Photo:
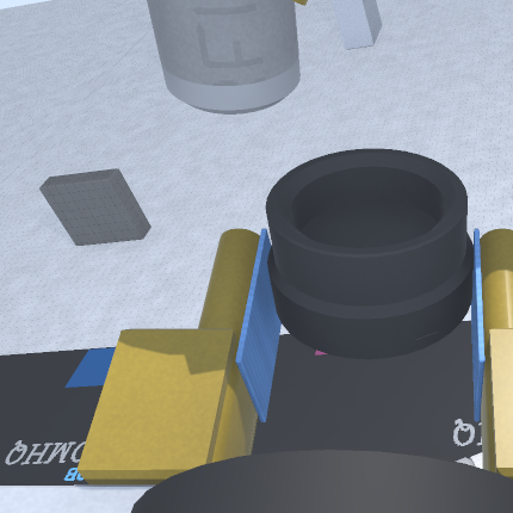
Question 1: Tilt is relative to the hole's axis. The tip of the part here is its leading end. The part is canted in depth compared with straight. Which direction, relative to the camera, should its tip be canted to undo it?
Toward the camera
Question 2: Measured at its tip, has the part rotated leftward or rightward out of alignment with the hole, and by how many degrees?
Leftward, 2°
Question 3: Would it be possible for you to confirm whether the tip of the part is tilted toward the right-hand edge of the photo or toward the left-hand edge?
It is tilted toward the left-hand edge.
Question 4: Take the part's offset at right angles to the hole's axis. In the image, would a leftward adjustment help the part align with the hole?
No
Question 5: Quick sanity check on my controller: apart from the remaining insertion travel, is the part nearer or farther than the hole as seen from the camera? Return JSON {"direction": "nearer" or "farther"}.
{"direction": "farther"}
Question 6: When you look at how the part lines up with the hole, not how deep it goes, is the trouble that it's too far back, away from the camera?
Yes
